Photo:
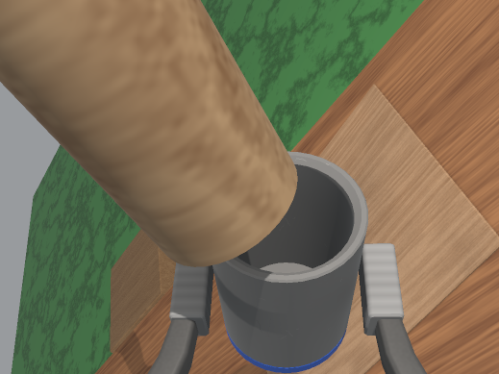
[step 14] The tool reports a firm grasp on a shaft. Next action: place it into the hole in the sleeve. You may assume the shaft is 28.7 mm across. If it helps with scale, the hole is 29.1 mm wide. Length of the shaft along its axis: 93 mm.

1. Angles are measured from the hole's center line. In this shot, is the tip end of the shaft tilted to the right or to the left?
It's tilted to the right.
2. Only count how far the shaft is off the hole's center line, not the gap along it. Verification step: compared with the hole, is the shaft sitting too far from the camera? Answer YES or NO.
NO
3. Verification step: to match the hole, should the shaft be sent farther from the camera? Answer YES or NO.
YES
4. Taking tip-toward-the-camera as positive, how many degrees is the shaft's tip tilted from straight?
9 degrees
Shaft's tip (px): (225, 203)
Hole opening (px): (285, 210)
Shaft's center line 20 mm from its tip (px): (163, 119)
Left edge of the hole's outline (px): (216, 215)
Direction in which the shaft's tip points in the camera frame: [0.43, 0.57, 0.70]
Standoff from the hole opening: 13.2 mm
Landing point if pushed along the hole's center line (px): (231, 244)
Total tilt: 25 degrees
